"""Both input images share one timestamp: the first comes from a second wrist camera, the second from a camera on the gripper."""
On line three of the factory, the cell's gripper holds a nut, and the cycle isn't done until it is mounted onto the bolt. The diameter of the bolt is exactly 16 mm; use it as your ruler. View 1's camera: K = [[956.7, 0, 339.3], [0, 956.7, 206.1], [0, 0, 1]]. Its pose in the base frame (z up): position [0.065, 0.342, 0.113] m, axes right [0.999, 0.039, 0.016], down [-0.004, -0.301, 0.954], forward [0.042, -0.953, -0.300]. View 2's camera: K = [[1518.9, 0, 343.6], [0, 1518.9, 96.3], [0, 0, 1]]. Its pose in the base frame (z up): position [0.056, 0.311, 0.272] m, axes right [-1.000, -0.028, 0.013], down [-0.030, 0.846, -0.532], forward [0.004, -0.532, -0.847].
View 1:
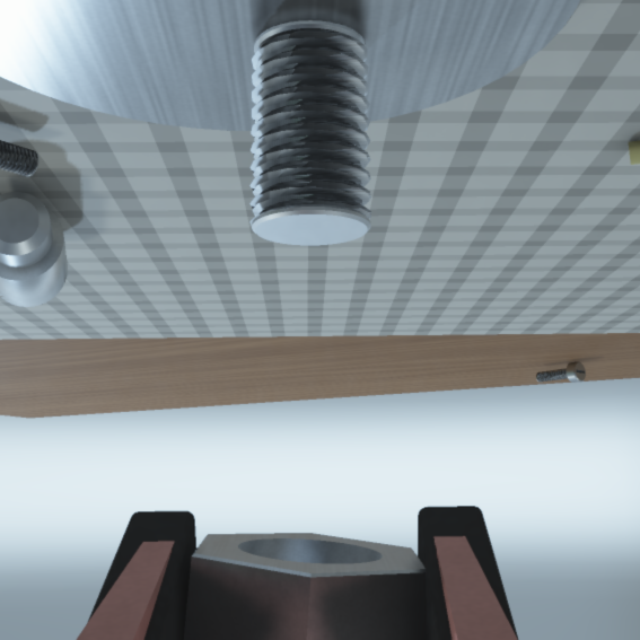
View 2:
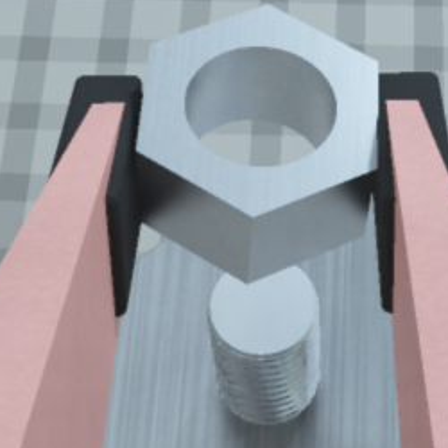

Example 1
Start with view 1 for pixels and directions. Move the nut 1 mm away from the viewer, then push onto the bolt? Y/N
No. Tilt the nut's rear end 5° to the right and 6° toward the viewer, pivoting on its leading end. Then make that move, and slide it straight on.
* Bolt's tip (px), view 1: (311, 230)
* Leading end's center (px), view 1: (310, 550)
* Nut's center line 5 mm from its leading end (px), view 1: (307, 596)
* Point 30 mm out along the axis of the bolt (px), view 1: (313, 472)
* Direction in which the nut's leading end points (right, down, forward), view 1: [0.07, -0.98, 0.19]
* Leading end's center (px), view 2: (254, 176)
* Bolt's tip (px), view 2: (262, 305)
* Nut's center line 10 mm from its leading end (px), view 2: (259, 124)
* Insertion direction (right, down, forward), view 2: [-0.01, 0.53, 0.85]
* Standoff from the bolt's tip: 39 mm
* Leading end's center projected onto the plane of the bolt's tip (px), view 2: (265, 313)
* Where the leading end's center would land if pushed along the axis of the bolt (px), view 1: (308, 228)
